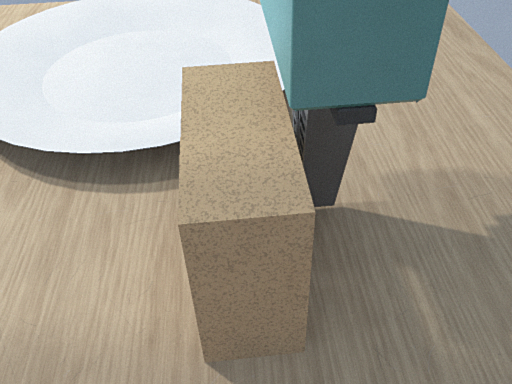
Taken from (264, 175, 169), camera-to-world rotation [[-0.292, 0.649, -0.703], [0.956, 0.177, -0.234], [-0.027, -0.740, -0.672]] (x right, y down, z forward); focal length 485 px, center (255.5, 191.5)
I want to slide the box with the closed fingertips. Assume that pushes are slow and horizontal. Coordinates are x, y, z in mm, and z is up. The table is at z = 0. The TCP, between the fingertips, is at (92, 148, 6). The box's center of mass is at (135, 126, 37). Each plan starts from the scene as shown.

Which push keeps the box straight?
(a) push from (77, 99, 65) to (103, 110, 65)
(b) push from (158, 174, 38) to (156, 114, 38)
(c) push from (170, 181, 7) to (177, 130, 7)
(a)

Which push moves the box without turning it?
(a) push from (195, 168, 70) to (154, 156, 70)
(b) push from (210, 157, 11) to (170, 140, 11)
(b)

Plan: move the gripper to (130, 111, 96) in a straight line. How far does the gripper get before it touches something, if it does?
About 18 mm
